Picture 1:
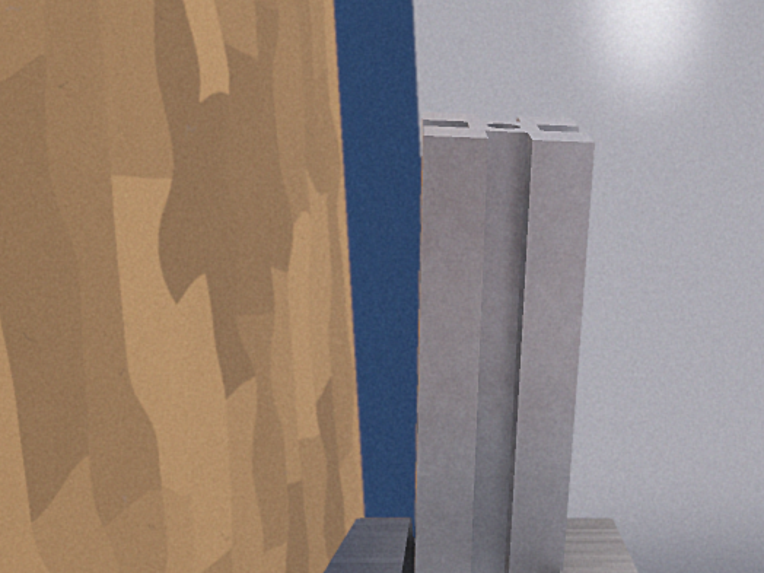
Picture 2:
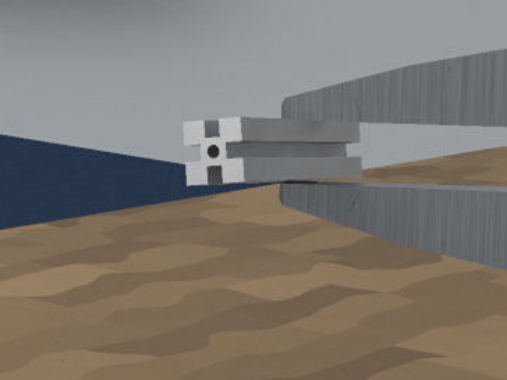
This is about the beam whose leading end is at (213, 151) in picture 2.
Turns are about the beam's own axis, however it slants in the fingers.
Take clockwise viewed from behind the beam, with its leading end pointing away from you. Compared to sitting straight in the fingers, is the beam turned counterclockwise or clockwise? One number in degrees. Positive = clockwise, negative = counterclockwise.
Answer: 7
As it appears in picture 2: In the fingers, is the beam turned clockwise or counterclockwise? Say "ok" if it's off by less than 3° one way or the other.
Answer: Counterclockwise
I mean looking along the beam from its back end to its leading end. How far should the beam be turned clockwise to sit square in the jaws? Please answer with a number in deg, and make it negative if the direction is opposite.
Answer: -7
